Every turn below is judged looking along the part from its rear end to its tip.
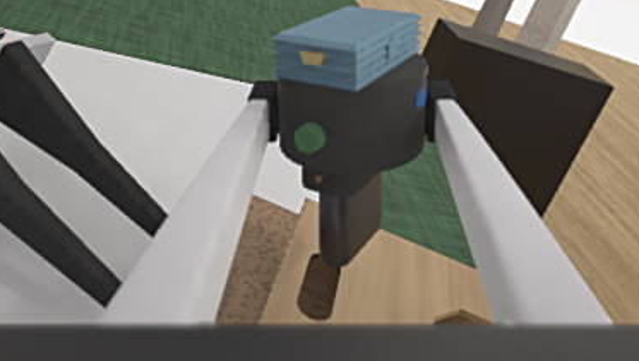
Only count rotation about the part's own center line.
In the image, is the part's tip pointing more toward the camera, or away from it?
away
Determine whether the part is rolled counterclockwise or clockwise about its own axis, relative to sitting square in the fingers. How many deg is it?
clockwise, 28.4°
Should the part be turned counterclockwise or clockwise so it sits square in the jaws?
counterclockwise
